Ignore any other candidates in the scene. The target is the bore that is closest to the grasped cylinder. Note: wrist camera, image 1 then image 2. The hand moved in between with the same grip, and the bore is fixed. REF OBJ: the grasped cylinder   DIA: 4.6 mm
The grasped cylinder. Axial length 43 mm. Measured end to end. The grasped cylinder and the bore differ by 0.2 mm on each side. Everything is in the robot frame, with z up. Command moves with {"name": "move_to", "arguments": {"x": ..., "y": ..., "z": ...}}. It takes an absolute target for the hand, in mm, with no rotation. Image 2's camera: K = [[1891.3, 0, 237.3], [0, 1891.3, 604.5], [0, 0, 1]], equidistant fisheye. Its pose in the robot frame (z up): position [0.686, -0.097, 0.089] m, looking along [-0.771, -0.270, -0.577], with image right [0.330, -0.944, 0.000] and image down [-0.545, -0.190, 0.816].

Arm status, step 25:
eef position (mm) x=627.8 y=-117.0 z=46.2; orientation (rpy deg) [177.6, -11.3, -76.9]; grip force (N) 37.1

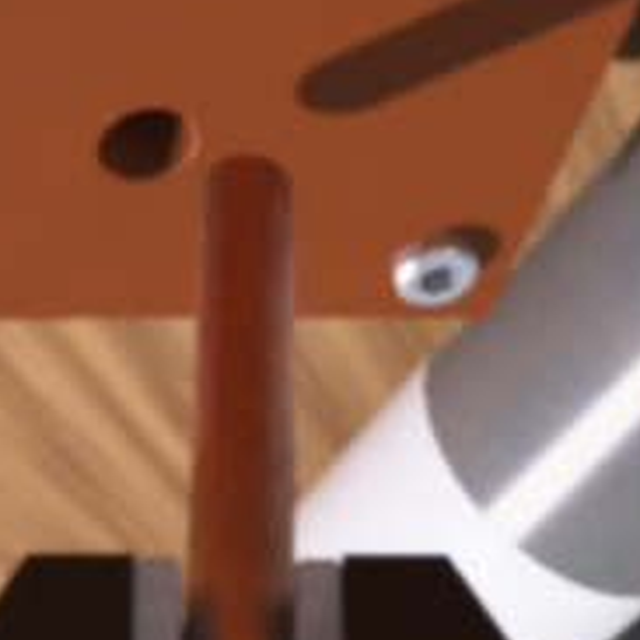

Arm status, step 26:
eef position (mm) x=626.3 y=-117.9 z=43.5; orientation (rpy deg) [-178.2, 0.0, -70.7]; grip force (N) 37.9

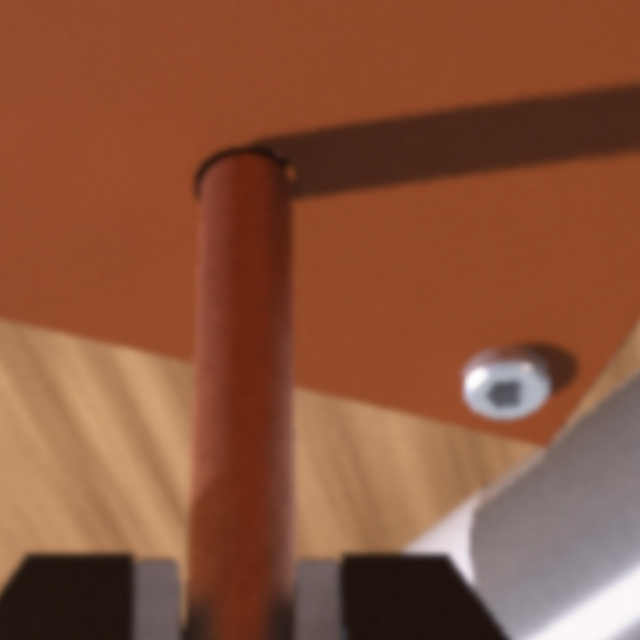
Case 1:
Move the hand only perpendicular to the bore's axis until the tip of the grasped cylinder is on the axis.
{"name": "move_to", "arguments": {"x": 625.6, "y": -118.1, "z": 43.5}}

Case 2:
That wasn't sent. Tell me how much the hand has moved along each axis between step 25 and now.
x=-1.5 y=-0.9 z=-2.7
